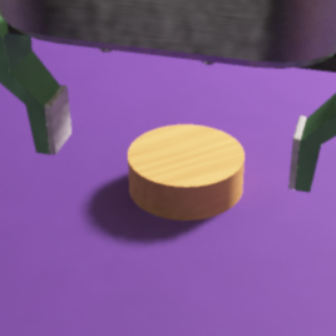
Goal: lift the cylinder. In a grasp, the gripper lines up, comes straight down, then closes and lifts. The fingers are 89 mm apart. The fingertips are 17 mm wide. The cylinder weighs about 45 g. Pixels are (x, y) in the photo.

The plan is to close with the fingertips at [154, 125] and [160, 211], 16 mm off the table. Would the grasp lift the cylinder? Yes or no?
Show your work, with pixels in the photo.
Way in: clear.
The fingers overlap it by 6 mm from their tips.
Width at the pads: 62 mm
Once gripped, the pads press on it about 15° from head-on.
Weight: about 45 g
Center of mass: [186, 170], 16 mm horizontally from the middle of where it's gripped
The pads can hold that.
Answer: Yes
